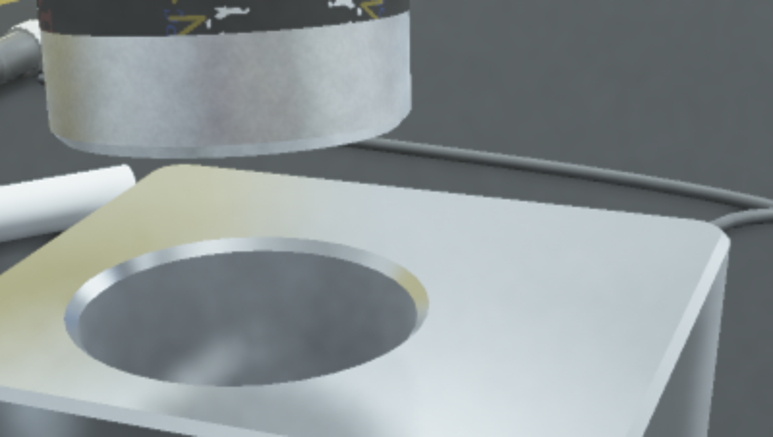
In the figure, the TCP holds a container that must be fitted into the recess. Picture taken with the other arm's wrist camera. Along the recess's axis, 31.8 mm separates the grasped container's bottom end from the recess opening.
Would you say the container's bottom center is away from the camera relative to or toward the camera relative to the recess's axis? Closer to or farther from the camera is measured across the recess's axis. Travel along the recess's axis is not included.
toward
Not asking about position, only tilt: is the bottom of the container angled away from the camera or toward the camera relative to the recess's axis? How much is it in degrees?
toward, 9°
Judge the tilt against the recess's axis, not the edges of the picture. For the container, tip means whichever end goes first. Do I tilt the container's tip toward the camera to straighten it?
No.
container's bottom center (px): (231, 128)
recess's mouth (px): (246, 303)
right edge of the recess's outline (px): (416, 295)
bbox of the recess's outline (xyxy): [77, 241, 417, 380]
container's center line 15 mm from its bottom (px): (225, 32)
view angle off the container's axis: 82°
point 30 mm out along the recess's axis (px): (237, 134)
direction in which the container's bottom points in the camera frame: [0.05, 0.93, 0.36]
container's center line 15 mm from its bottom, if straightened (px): (226, 34)
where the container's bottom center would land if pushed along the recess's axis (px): (241, 309)
